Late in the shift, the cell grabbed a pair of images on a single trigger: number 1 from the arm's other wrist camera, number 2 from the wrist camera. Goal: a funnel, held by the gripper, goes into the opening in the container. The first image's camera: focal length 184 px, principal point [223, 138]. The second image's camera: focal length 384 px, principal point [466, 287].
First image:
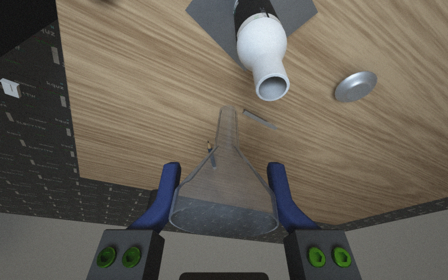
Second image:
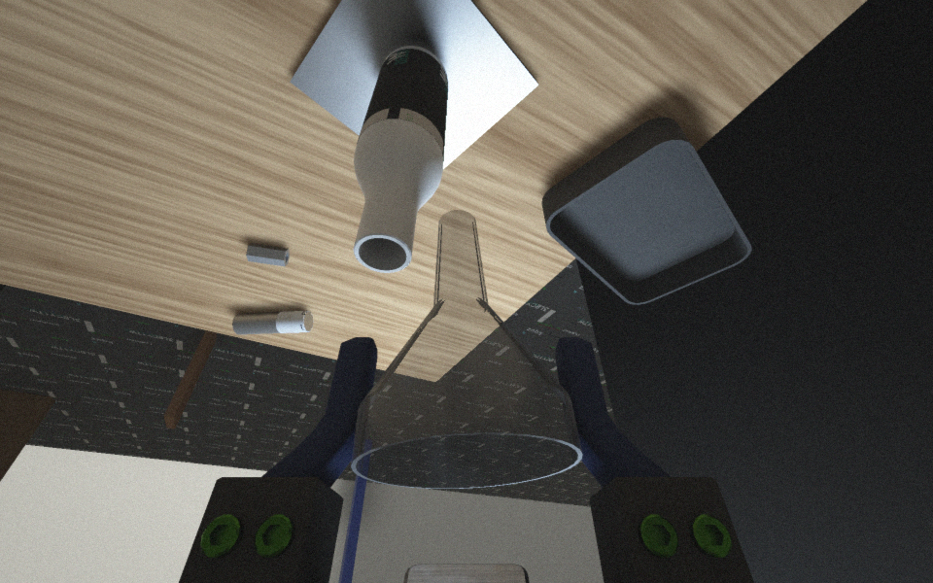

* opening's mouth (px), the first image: [272, 88]
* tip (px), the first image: [228, 111]
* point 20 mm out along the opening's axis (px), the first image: [279, 112]
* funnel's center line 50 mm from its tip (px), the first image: [225, 185]
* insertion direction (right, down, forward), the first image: [0.00, -0.78, 0.62]
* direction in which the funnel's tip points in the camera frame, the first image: [0.04, -0.77, 0.64]
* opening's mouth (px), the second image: [382, 255]
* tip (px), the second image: [457, 224]
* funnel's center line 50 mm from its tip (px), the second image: [464, 384]
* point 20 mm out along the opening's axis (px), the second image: [373, 303]
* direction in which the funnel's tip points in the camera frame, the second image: [-0.04, -0.80, 0.60]
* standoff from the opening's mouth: 2.4 mm
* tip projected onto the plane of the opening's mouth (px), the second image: [457, 218]
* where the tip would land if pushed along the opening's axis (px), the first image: [228, 109]
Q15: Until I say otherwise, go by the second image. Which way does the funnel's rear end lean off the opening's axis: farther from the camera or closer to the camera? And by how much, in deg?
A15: farther, 0.8 degrees
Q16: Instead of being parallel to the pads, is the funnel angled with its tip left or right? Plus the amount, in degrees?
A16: left, 2.5 degrees
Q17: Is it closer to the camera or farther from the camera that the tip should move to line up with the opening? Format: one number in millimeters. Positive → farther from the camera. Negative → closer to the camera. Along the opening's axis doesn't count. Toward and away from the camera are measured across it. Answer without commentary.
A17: 20.0
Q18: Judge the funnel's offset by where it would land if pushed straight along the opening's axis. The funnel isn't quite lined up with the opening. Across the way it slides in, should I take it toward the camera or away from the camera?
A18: away
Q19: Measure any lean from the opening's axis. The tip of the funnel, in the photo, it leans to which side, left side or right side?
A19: left
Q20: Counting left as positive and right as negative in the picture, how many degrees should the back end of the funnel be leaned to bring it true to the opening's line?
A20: 2.7°
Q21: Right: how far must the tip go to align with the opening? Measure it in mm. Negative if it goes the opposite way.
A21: -21.9
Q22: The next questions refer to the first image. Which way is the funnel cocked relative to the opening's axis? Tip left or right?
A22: right
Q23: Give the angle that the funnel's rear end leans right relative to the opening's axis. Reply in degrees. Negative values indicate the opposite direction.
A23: -2.2
